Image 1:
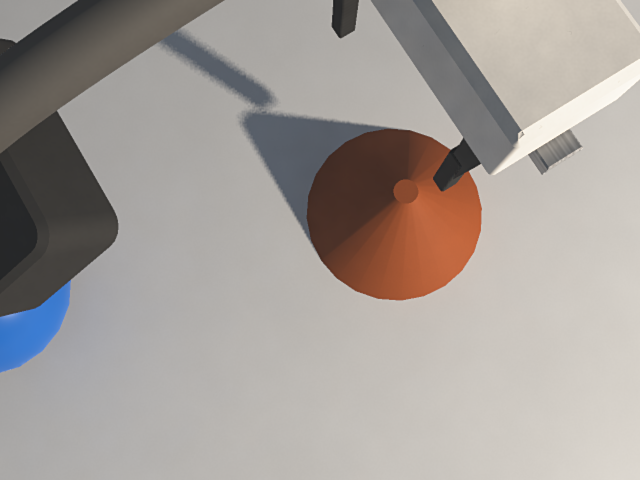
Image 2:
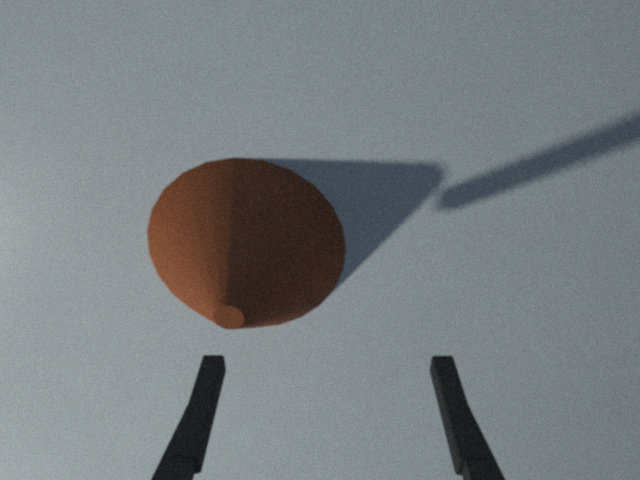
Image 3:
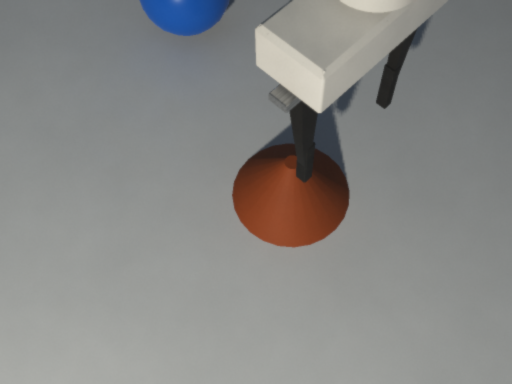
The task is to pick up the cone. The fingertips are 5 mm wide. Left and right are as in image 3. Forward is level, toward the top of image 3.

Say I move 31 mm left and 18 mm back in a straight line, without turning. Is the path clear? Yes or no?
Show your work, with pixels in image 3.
Path of the gripper's tip: (344, 138) to (297, 163)
Height above the table: 48 mm to 48 mm
Nothing is in the way.
Answer: Yes
